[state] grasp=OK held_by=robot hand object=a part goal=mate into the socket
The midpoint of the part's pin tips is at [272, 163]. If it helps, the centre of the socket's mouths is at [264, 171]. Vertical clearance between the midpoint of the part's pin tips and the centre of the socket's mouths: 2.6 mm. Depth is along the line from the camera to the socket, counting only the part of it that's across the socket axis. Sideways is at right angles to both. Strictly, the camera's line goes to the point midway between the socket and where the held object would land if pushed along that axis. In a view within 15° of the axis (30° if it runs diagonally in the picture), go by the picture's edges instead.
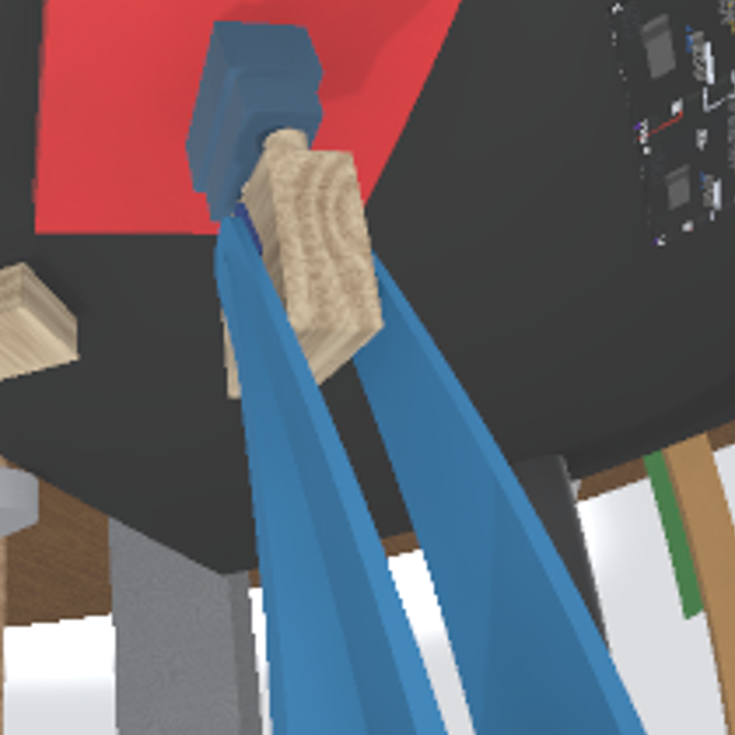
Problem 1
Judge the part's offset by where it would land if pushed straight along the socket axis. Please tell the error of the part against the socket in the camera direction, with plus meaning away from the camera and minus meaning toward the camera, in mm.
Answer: -4.9 mm

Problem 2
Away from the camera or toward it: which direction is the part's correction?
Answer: Away from the camera.

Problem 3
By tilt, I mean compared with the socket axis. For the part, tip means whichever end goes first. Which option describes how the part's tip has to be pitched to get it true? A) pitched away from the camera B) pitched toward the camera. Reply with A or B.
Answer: A

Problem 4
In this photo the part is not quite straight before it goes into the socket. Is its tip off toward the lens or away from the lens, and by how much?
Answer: Toward the lens, 9°

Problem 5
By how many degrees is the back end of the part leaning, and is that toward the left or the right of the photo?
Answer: 5°, toward the left.

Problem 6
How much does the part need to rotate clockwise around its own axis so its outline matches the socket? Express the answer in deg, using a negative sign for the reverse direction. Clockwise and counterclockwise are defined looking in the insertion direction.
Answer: 0
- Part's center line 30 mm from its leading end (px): [292, 306]
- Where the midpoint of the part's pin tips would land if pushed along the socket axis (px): [270, 153]
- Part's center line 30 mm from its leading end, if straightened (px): [305, 292]
